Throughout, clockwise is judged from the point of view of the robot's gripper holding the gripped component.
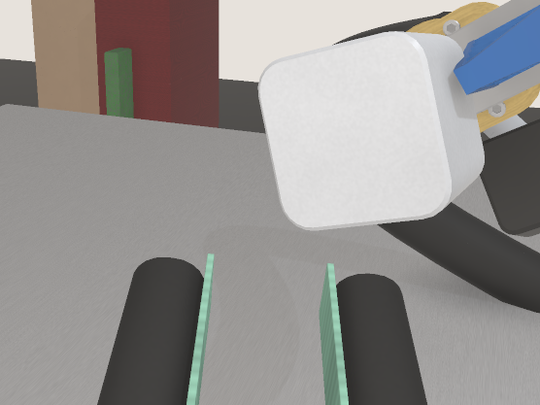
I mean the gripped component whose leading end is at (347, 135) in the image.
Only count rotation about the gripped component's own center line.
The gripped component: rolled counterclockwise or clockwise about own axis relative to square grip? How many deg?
counterclockwise, 17°
